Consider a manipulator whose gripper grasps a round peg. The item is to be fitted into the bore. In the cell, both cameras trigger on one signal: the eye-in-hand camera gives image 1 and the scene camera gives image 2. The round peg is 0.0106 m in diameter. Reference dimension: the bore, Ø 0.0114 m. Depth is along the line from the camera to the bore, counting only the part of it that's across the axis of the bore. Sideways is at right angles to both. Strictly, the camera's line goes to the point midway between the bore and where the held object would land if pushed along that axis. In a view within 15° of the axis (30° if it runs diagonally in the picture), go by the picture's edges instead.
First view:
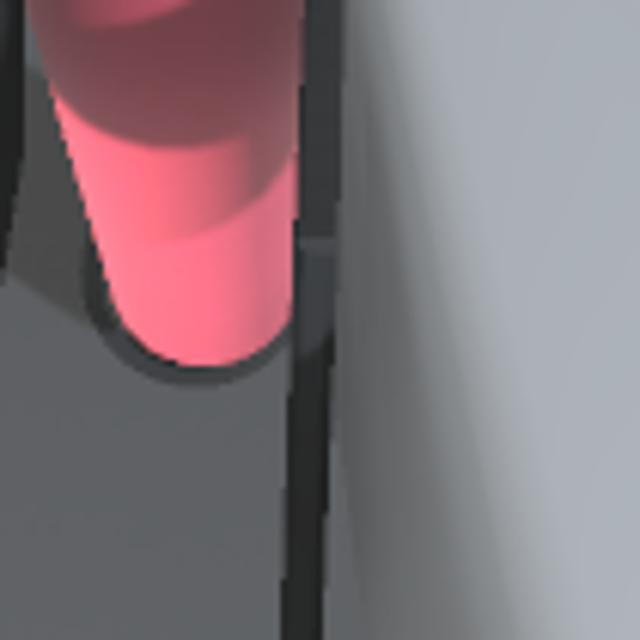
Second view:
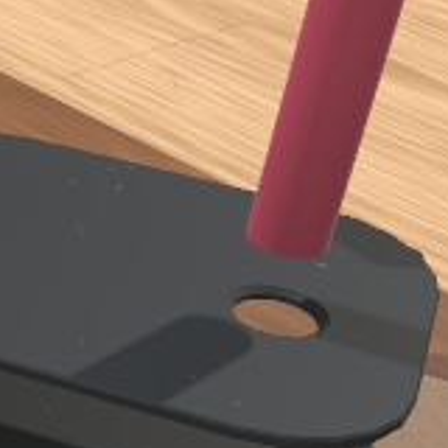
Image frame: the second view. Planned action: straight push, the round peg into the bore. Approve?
No. Move the round peg 1.4 mm right and 1.1 mm towards the camera. Then push it straight in.
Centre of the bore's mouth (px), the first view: x=199, y=270
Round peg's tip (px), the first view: x=206, y=270
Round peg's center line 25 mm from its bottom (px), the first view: x=194, y=182
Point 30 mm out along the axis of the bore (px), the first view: x=181, y=172
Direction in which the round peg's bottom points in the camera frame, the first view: [-0.10, 0.28, 0.96]
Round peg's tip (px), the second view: x=287, y=239
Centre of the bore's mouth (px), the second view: x=277, y=310
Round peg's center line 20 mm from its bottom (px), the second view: x=328, y=96
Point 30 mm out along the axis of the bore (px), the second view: x=339, y=100
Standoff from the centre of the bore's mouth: 9.9 mm
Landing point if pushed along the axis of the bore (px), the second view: x=268, y=303
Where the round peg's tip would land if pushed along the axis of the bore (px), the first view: x=211, y=297
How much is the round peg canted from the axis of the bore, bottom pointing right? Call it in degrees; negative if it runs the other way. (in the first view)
-0.2
